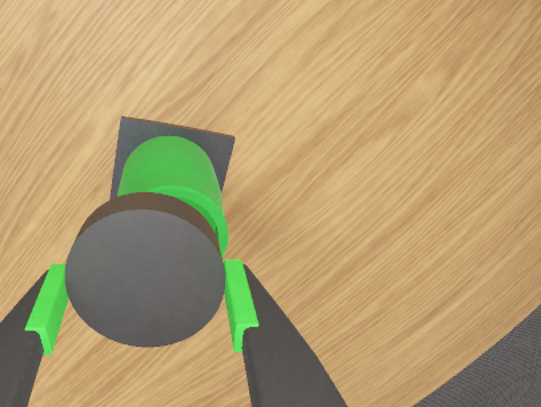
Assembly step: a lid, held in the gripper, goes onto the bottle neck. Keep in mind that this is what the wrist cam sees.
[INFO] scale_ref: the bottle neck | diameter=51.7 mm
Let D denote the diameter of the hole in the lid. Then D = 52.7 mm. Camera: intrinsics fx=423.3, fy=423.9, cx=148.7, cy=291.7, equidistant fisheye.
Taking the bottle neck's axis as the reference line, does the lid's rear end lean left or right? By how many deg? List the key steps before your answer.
Leading end at (147, 261)
10 mm back along its center line: (145, 275)
If it were straight, that would be at (146, 276)
The difference has a component of 0.9 px left
At about 2.81 px/mm, that's 0.9 / 2.81 = 0.3 mm
Its rear end leans asin(0.3 / 10) = 2° that way, so its leading end points right
=> Left, 2 degrees
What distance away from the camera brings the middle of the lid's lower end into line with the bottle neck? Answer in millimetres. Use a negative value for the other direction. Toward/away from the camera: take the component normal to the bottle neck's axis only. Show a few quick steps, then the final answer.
Leading end at (147, 261), bottle neck at (171, 240)
Gap along the axis ≈ 29.8 mm
Pushed straight on, it lands at (149, 225)
Its miss has a component of 15.1 px closer to the camera
Scale that way ≈ 2.0 px/mm
Offset = 15.1 / 2.0 = 7.6 mm
=> 7.6
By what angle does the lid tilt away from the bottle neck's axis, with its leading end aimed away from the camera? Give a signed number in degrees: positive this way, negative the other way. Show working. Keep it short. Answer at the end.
Leading end at (147, 261)
10 mm back along its center line: (145, 275)
If it were straight, that would be at (146, 276)
The difference has a component of 1.3 px closer to the camera
At about 2.33 px/mm, that's 1.3 / 2.33 = 0.6 mm
Its rear end leans asin(0.6 / 10) = 3° that way, so its leading end points farther from the camera
=> 3
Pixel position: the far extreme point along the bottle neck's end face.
(170, 285)
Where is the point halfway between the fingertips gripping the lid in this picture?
(145, 274)
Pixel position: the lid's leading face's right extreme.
(220, 263)
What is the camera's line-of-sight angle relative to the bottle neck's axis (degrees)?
29 degrees
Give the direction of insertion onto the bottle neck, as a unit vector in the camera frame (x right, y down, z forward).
[0.02, -0.59, 0.81]
